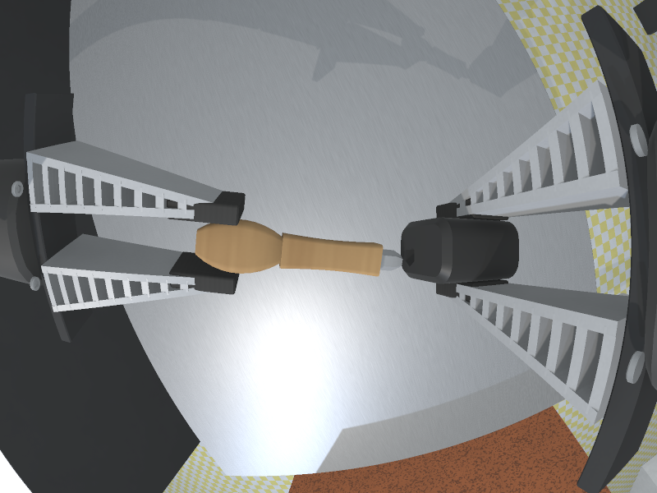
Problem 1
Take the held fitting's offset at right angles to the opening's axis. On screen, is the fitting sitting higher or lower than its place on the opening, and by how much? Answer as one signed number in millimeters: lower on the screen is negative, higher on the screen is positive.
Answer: -1.9 mm
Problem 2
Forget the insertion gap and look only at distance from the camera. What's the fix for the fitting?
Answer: Move it toward the camera.
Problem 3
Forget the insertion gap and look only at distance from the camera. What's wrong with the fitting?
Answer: Too far from the camera.
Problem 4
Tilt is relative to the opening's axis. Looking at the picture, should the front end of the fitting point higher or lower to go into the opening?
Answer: higher
